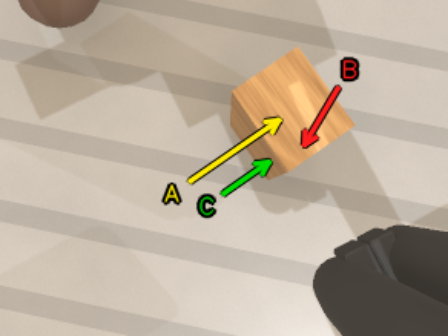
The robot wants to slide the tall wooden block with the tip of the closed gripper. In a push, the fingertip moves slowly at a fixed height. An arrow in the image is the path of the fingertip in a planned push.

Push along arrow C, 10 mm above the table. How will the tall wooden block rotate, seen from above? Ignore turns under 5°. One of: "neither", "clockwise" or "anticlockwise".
anticlockwise

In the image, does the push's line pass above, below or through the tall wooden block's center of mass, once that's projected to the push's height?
Below it

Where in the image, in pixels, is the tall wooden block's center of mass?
[280, 125]
